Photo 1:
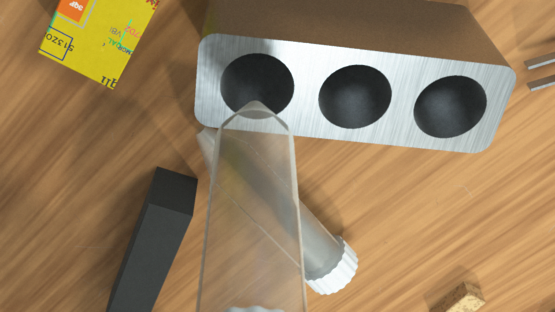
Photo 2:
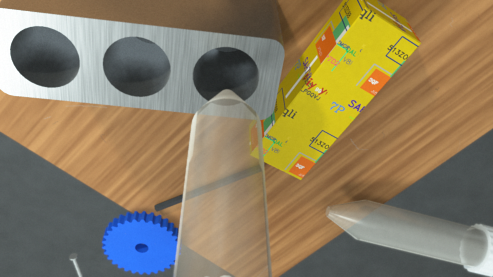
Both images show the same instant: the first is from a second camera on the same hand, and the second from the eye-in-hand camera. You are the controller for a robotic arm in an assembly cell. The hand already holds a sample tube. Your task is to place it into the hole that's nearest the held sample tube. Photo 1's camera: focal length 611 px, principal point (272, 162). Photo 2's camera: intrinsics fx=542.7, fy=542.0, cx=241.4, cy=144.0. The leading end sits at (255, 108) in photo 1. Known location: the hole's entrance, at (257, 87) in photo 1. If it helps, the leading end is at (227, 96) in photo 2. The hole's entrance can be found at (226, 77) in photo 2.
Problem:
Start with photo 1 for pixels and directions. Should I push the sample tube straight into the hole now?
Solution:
Yes. It's lined up and straight, so push it straight in.
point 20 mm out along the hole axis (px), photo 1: (256, 113)
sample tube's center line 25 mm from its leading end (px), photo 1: (254, 145)
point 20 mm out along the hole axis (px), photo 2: (225, 100)
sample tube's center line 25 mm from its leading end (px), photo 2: (226, 129)
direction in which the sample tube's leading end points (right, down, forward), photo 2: [-0.01, -0.59, 0.81]
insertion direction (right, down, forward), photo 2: [-0.01, -0.58, 0.81]
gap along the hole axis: 16.6 mm
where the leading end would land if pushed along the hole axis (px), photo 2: (227, 77)
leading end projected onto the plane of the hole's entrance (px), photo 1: (255, 87)
